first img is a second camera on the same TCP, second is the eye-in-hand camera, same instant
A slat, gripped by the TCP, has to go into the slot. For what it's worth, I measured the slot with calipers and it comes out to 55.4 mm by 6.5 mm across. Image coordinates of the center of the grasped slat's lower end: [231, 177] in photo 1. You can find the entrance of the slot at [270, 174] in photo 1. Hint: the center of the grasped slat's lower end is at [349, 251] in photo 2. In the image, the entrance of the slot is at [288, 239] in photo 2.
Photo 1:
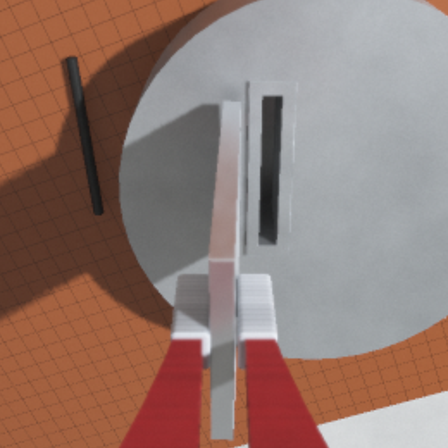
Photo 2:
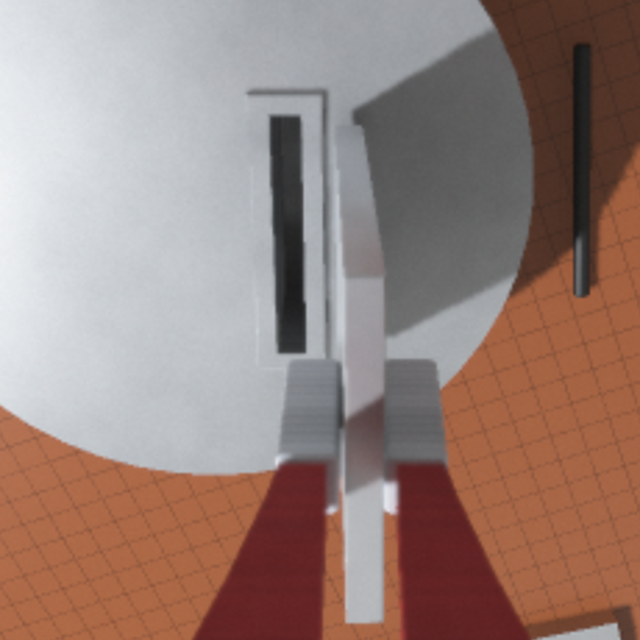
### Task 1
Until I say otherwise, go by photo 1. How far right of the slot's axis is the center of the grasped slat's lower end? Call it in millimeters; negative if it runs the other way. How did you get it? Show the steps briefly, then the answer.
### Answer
Tip at [231, 177], slot at [270, 174]
Gap along the axis ≈ 4.1 mm
Pushed straight in, it lands at [231, 172]
Its miss has a component of 37.8 px left
Scale that way ≈ 2.95 px/mm
Offset = 37.8 / 2.95 = 12.8 mm
Answer: -12.8
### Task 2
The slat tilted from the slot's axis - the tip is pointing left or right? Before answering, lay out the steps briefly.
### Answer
Tip at [231, 177]
50 mm back along its center line: [227, 265]
If it were straight, that would be at [232, 253]
The difference has a component of 6.2 px left
At about 3.7 px/mm, that's 6.2 / 3.7 = 1.7 mm
Its tail end leans asin(1.7 / 50) = 2° that way, so its tip points right
Answer: Right
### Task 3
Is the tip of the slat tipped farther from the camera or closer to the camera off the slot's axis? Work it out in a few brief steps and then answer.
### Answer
If it were straight, the slat would be seen about 24° from end-on
It's seen about 29° from end-on
Its tail end leans 29 - 24 = 5° farther from the camera, so its tip points closer to the camera
Answer: Closer
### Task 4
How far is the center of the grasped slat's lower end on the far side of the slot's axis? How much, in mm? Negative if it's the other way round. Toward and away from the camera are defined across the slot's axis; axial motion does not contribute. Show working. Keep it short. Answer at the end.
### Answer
Photo 1: tip at [231, 177], slot at [270, 174]
Photo 2: tip at [349, 251], slot at [288, 239]
Let g be the gap along the axis, d the offset away from photo 1's camera, and s the offset to the right in photo 1
s ≈ -12.8 mm
In photo 1 it looks -0.8 mm out along the axis: 0.41 g + 0.91 d + 0.06 s = -0.8
In photo 2 it looks 0.7 mm out along the axis: 0.4 g - 0.89 d + 0.2 s = 0.7
Solving: g = 4.0 mm, d = -1.9 mm
Answer: -1.9
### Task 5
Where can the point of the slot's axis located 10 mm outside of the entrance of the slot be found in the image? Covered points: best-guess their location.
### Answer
[271, 187]
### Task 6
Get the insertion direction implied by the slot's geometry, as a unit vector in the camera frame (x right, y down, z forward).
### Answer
[0.01, -0.45, 0.89]
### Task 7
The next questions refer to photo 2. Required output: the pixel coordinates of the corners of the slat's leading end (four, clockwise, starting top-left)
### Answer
[334, 125], [361, 124], [362, 367], [337, 368]
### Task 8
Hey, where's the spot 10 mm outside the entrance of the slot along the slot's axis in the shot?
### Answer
[286, 259]
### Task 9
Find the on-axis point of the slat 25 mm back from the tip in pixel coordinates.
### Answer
[352, 295]
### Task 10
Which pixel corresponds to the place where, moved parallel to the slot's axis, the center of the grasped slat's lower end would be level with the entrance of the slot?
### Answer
[349, 243]
